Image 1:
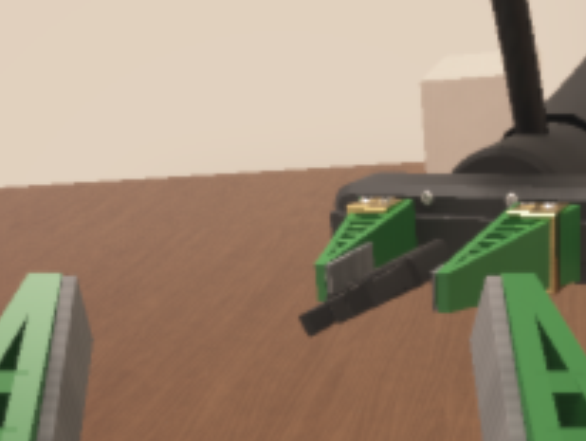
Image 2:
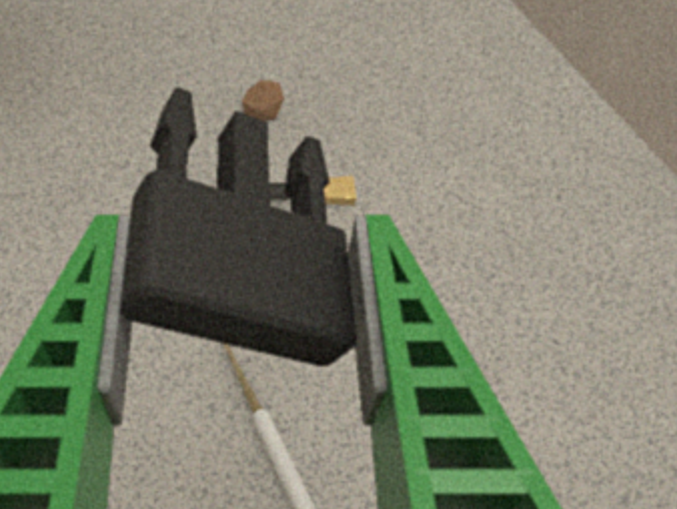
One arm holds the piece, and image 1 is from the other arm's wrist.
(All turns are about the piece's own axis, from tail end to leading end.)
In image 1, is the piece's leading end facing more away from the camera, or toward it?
Toward
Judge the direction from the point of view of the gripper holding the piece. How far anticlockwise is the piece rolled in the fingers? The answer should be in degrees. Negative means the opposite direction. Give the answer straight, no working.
-26.8
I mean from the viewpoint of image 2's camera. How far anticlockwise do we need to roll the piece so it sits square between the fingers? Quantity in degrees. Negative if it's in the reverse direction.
+26.8
